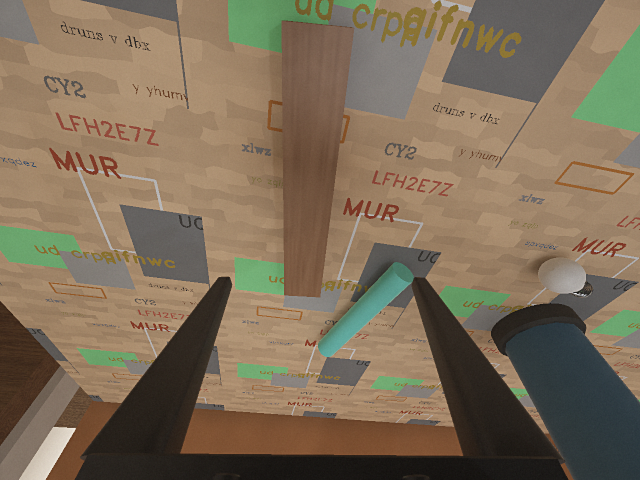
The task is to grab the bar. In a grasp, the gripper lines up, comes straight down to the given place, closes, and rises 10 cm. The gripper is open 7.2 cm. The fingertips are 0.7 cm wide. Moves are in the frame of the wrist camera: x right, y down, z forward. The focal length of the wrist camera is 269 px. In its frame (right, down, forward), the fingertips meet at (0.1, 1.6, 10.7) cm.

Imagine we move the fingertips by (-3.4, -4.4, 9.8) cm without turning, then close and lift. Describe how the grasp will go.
A finger hits the bar on the way in.

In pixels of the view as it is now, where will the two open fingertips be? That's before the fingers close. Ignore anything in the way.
(229, 203) and (324, 203)

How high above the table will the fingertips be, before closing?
0.8 cm

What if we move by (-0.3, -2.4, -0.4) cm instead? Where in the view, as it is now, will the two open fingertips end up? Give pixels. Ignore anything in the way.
(220, 219) and (408, 219)

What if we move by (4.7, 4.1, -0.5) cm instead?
(349, 390) and (540, 391)
